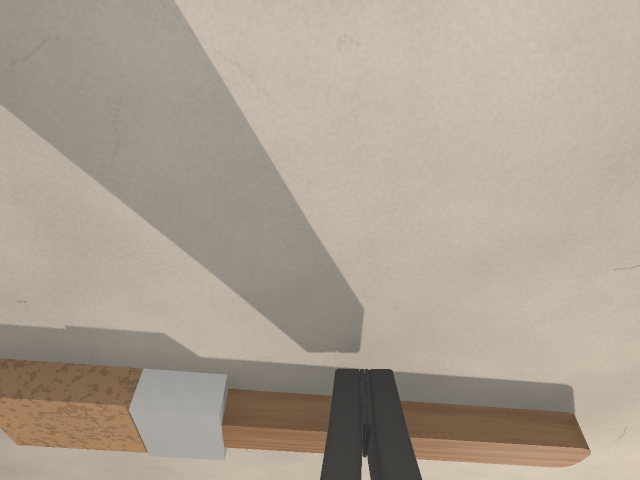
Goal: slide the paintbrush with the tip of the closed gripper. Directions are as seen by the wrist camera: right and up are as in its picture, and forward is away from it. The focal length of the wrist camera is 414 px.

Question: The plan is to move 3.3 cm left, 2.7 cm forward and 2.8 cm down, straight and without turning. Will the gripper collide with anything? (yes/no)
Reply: yes
